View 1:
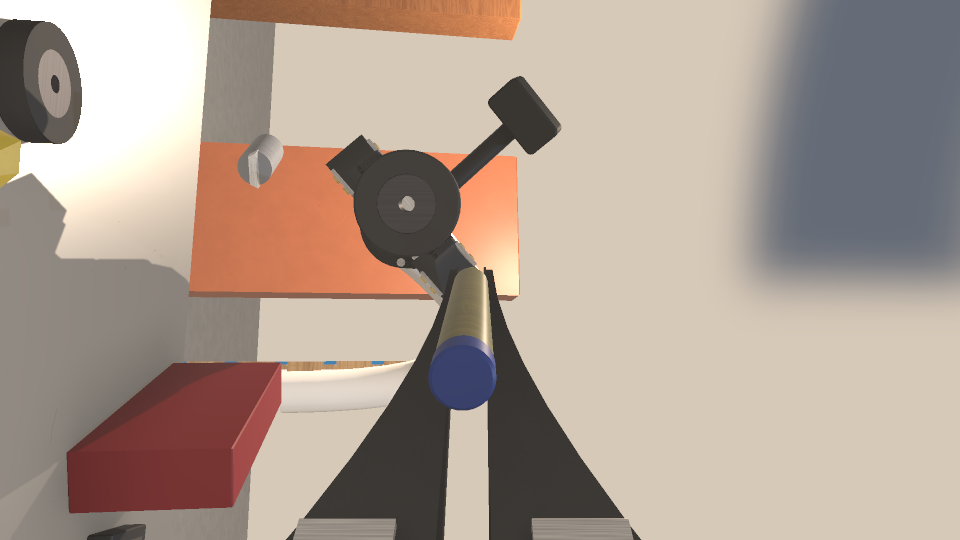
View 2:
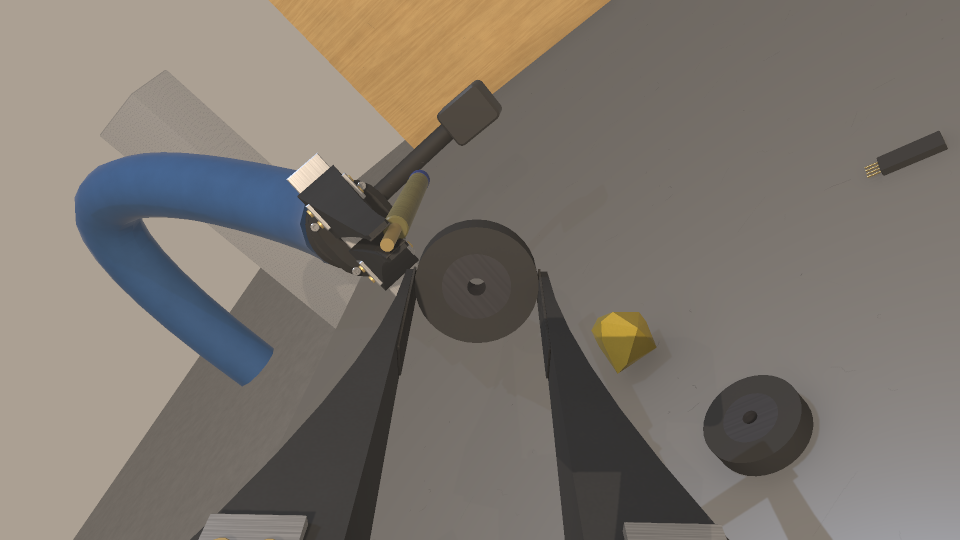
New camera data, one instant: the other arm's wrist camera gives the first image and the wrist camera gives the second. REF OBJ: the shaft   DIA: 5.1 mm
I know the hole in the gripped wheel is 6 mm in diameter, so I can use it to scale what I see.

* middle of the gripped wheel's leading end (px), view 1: (406, 203)
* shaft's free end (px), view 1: (471, 274)
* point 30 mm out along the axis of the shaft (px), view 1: (472, 263)
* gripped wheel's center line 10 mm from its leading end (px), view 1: (409, 203)
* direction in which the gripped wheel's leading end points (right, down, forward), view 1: [0.00, 0.14, -0.99]
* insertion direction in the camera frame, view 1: [0.00, 0.14, -0.99]
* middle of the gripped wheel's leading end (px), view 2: (477, 276)
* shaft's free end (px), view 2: (387, 245)
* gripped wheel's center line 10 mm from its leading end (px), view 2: (476, 286)
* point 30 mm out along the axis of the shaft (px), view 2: (373, 272)
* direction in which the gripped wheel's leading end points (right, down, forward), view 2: [0.01, -0.33, 0.94]
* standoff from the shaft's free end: 22.2 mm
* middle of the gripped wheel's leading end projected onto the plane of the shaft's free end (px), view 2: (478, 255)
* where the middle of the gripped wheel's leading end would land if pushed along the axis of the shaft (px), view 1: (399, 206)
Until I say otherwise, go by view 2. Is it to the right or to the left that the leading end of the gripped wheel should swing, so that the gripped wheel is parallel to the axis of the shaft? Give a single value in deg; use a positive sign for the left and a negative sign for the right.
0
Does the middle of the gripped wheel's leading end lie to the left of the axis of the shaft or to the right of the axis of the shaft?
right
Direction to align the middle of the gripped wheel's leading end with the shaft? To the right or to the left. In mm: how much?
33.4 mm left
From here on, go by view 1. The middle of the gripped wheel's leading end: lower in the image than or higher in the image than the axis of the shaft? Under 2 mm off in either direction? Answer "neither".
higher
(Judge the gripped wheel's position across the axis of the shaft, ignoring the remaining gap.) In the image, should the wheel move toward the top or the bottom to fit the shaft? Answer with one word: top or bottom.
bottom
